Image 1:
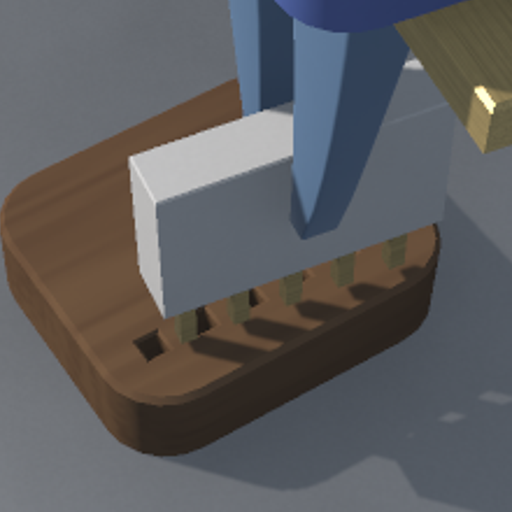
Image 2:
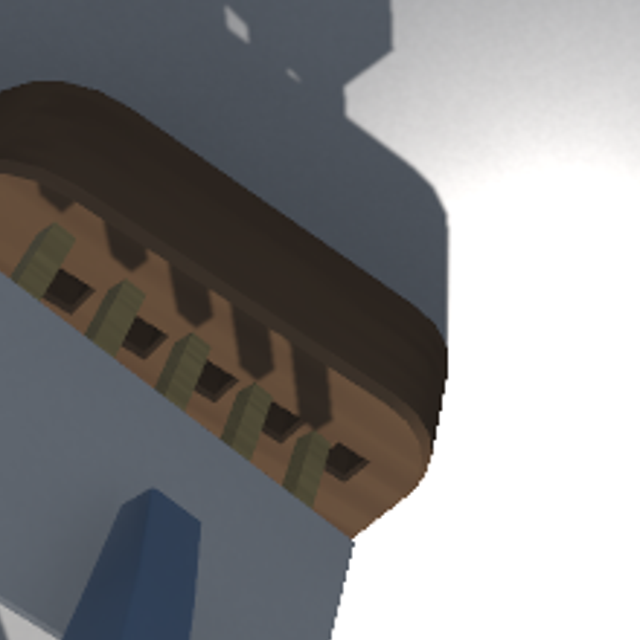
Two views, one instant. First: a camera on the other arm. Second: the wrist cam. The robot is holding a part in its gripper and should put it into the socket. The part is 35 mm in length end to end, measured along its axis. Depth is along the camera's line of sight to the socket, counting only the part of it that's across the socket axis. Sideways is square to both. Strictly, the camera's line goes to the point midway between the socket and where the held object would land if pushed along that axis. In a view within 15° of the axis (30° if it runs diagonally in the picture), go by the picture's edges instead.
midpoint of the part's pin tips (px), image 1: (290, 297)
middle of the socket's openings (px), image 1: (248, 296)
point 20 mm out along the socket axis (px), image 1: (251, 206)
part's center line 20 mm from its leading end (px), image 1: (291, 204)
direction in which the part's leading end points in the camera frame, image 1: [0.09, 0.58, 0.81]
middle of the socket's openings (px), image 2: (208, 380)
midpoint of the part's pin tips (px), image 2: (193, 344)
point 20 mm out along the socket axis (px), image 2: (140, 543)
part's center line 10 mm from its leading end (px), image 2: (158, 424)
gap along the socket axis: 1.7 mm
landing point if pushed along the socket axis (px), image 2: (198, 333)
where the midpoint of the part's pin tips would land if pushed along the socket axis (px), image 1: (289, 304)
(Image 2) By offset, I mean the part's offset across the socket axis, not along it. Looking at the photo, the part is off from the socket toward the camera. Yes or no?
Yes
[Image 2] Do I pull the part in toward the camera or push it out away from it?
Push it out away from the camera, 5.5 mm.
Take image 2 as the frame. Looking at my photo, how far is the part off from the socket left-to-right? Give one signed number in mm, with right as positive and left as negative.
-2.6 mm
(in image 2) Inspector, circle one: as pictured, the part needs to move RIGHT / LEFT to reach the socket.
Right
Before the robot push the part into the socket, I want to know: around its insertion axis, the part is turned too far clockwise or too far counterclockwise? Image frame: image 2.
Too far clockwise
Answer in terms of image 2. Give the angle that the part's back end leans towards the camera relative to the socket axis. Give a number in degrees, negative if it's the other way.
-2.1
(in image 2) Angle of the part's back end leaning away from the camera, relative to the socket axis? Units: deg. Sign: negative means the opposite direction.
2.1
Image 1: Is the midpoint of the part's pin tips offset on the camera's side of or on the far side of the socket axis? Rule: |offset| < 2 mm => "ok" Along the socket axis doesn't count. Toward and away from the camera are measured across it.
ok
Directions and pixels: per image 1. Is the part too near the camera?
Yes
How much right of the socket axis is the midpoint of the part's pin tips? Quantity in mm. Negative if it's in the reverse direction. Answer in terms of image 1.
5.9
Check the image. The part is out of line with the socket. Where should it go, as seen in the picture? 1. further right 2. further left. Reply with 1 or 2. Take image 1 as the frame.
2
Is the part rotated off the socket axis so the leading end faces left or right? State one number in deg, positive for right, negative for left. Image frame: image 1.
1.9
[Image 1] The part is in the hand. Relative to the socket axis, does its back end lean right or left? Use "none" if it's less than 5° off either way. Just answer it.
none
